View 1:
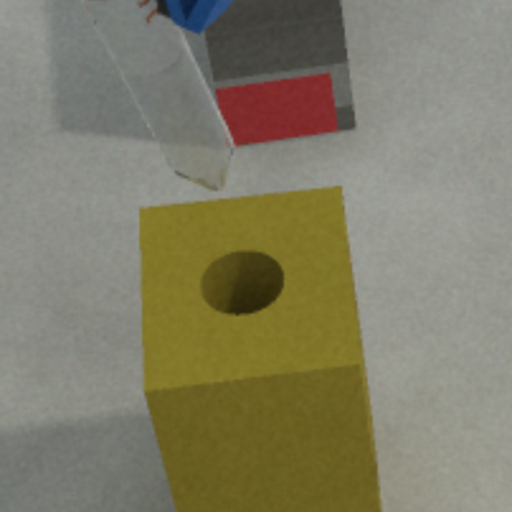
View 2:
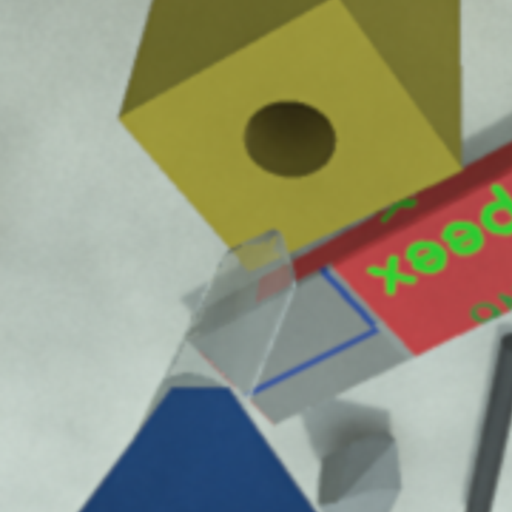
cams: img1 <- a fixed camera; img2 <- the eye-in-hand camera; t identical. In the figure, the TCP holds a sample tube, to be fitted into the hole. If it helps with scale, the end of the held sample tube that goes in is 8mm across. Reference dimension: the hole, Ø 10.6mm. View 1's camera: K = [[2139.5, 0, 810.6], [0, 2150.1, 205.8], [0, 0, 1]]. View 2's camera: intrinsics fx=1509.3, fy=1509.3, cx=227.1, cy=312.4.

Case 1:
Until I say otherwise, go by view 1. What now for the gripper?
Swing the sample tube's rear end 9 degrees right and 5 degrees away from the camera, pivoting on its tip. Then push it straight in.
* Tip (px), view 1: (217, 184)
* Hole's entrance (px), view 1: (242, 282)
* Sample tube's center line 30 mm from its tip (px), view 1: (141, 33)
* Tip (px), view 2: (274, 237)
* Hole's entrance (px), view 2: (289, 139)
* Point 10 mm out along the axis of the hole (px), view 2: (282, 192)
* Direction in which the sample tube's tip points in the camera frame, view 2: [0.27, -0.59, 0.76]
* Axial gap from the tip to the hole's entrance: 19 mm
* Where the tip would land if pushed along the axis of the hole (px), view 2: (288, 133)
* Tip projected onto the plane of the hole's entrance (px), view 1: (236, 280)

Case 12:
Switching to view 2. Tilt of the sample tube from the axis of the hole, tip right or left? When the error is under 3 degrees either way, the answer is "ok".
Right

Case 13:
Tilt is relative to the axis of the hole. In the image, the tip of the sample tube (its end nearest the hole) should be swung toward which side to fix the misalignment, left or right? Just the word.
left
